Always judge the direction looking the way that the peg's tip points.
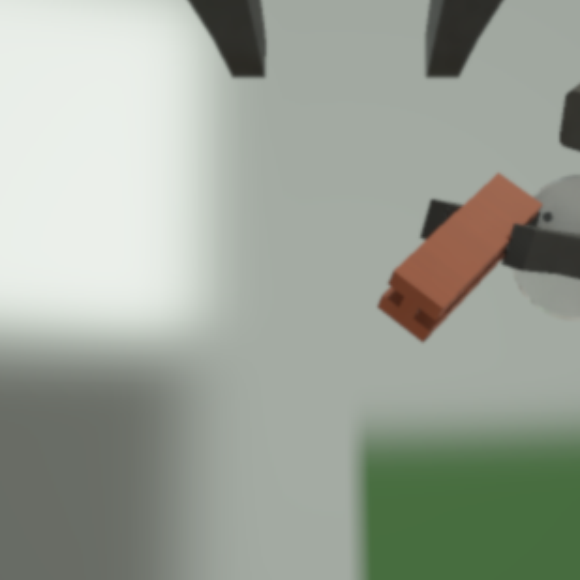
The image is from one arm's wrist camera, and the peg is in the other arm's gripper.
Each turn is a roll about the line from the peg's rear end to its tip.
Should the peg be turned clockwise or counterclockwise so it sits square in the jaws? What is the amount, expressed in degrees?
clockwise, 24°
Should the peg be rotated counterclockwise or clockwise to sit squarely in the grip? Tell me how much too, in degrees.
clockwise, 24°
